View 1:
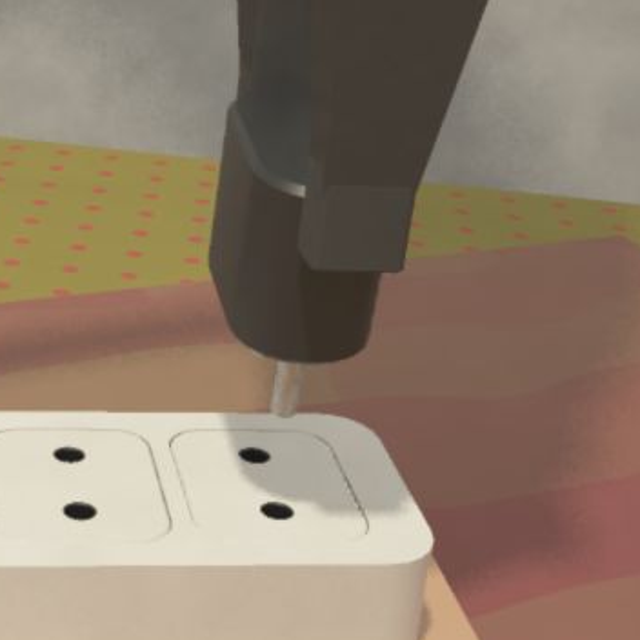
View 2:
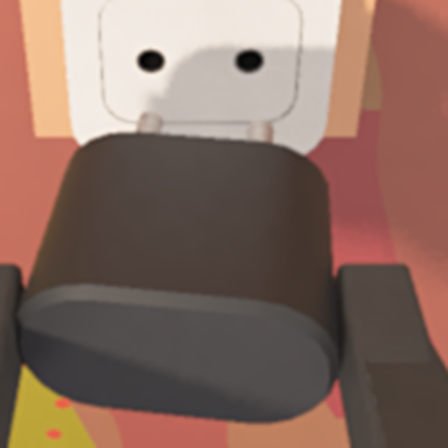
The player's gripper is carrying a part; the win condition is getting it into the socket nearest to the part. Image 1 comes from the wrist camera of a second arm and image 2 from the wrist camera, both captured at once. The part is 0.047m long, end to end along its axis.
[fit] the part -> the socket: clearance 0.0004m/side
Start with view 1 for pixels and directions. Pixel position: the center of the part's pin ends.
(271, 380)
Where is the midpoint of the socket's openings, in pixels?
(265, 482)
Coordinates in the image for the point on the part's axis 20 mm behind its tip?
(287, 282)
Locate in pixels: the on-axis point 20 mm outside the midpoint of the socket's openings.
(278, 383)
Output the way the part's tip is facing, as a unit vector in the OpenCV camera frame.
[-0.08, 0.87, 0.49]
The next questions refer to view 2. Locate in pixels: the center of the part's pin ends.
(205, 123)
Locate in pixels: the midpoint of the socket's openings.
(200, 61)
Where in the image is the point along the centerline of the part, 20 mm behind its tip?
(193, 207)
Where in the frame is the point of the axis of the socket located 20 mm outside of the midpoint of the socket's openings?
(202, 127)
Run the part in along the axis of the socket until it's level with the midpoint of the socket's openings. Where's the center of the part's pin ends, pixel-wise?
(202, 56)
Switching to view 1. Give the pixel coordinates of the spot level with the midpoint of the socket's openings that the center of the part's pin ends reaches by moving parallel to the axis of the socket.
(259, 480)
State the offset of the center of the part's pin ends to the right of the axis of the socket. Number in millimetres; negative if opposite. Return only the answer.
-1
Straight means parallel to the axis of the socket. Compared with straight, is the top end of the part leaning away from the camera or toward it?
Toward
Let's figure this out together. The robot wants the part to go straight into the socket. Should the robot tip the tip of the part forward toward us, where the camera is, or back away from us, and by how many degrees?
Forward toward us, 6 degrees.
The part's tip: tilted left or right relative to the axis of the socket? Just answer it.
Left
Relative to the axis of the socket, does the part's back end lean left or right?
Right
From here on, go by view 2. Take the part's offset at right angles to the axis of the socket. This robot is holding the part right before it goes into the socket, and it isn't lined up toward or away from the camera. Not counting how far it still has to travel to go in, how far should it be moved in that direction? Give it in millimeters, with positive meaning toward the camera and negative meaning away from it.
-1 mm
